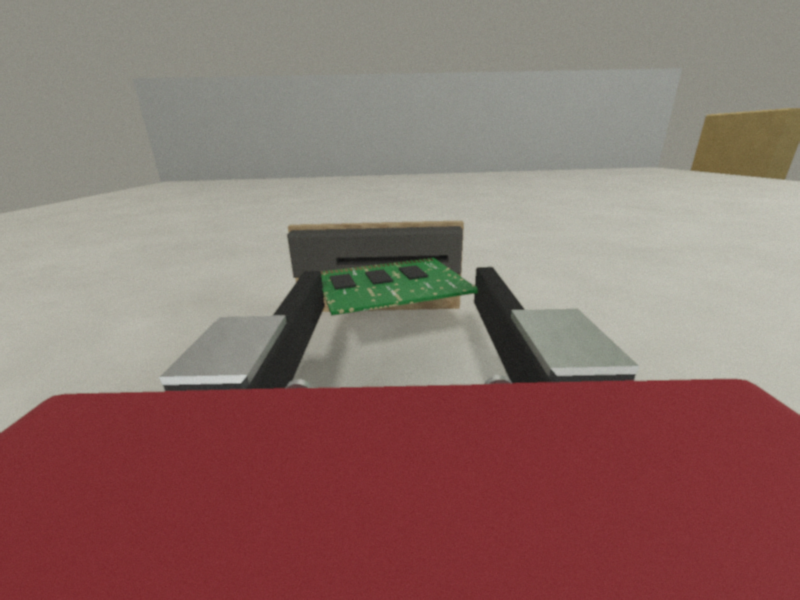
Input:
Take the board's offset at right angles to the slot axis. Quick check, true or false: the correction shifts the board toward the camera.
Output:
False
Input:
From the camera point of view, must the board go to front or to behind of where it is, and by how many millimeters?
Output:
To behind, 2.5 mm
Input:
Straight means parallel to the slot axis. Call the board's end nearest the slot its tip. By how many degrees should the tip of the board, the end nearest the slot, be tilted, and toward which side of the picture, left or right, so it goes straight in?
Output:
17° to the right
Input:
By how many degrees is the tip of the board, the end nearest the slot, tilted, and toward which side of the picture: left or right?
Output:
17° to the left
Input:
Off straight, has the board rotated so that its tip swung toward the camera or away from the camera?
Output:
Away from the camera
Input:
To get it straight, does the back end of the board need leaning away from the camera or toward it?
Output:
Away from the camera
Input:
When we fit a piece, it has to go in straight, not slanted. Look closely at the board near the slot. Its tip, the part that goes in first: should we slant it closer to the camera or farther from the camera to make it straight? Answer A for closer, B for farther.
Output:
A
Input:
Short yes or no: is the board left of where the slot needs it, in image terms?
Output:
Yes
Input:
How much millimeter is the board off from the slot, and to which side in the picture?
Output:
6.4 mm to the left
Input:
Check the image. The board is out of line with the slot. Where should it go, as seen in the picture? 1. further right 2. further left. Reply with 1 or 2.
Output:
1
